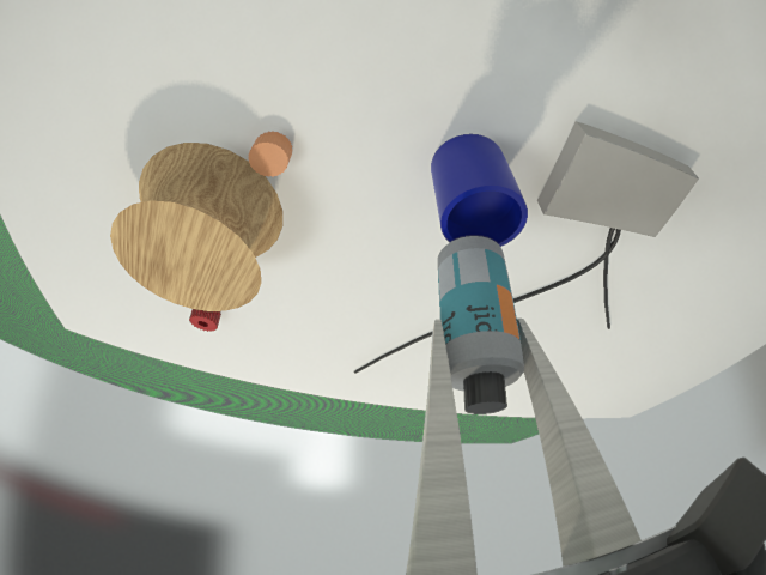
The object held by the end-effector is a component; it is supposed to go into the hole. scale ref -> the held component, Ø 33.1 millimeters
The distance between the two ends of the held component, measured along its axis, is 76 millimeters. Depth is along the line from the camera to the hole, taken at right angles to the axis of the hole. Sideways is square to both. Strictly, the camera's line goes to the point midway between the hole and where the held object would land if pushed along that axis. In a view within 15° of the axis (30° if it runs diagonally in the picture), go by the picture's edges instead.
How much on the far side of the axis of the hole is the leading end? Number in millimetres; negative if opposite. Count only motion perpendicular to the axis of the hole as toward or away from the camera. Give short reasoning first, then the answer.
Leading end at (470, 256), hole at (484, 221)
Gap along the axis ≈ 7.6 mm
Pushed straight in, it lands at (467, 245)
Its miss has a component of 19.5 px to the far side
Scale that way ≈ 1.4 px/mm
Offset = 19.5 / 1.4 = 13.9 mm
Answer: 13.9
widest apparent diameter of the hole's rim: 76 px
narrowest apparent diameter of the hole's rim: 55 px
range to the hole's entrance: 16.8 cm
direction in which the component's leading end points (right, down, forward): [0.05, -0.80, 0.59]
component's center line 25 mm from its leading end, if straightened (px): (478, 298)
